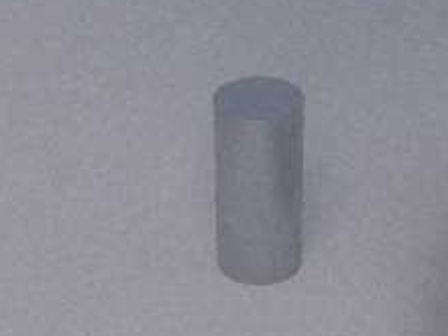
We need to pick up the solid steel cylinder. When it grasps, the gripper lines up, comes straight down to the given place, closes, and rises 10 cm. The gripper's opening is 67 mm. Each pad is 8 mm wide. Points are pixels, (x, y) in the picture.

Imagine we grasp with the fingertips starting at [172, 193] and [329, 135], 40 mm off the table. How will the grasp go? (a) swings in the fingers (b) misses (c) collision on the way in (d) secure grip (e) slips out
d
